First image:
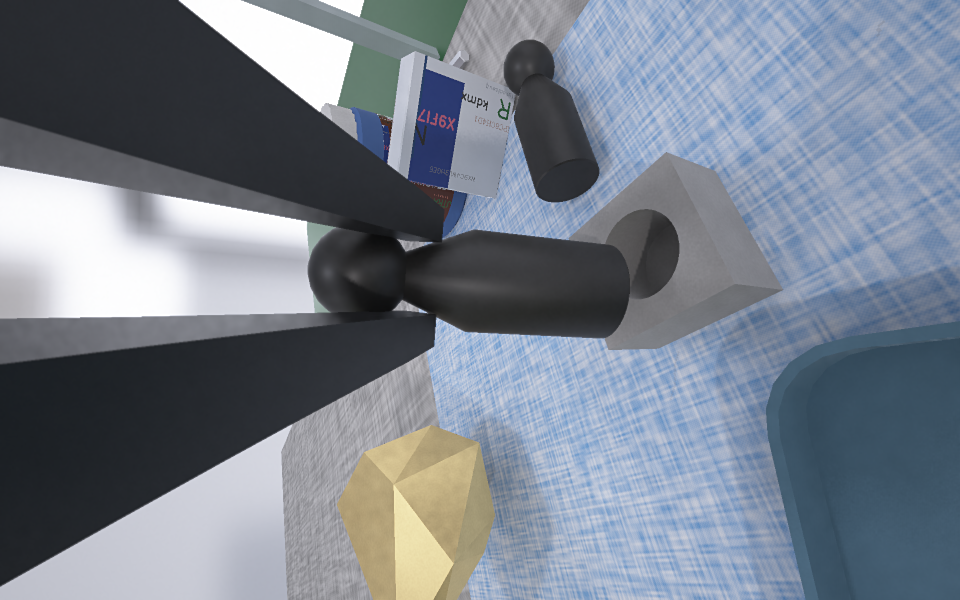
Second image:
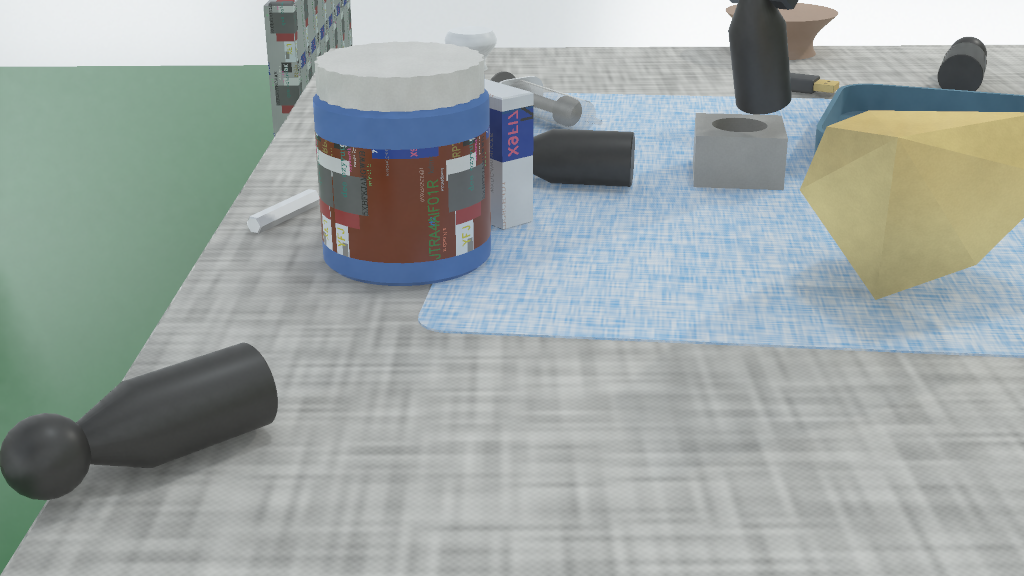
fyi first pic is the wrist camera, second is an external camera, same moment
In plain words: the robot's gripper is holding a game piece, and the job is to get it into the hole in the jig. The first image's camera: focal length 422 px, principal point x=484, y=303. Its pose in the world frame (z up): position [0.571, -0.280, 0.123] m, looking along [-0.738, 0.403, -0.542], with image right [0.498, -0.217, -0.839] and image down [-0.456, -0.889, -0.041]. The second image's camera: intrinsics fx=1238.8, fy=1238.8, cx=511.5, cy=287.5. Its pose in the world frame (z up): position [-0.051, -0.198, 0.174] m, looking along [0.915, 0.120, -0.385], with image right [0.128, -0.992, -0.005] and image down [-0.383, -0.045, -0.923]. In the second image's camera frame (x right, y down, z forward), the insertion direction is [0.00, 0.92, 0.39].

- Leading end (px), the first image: x=603, y=291
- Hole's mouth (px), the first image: x=637, y=254
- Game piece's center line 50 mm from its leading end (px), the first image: x=412, y=276
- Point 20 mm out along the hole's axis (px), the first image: x=587, y=246
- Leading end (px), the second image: x=763, y=101
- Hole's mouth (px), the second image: x=739, y=124
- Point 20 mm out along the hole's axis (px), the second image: x=742, y=81
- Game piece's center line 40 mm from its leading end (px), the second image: x=756, y=19
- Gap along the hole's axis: 12.8 mm
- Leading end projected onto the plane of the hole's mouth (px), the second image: x=761, y=128
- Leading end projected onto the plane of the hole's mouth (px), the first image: x=634, y=294

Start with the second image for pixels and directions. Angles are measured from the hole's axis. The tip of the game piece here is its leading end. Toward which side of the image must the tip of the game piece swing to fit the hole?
Left

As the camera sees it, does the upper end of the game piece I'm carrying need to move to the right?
Yes

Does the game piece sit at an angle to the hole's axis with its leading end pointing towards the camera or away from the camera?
Away

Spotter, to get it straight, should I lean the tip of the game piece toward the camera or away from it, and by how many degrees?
Toward the camera, 16°

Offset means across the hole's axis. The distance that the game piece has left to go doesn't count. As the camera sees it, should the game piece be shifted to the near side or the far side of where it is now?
the far side

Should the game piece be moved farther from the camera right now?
Yes

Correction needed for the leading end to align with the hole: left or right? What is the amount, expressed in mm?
Left, 10.0 mm

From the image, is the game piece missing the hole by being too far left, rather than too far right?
No
